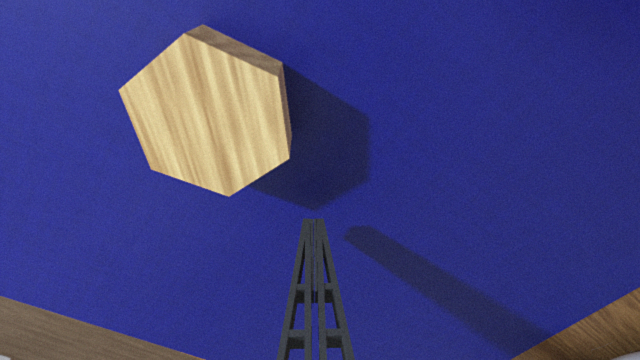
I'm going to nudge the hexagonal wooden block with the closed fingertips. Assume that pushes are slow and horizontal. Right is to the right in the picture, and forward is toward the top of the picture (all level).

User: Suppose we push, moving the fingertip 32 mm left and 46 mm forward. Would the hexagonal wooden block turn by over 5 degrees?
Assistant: No.
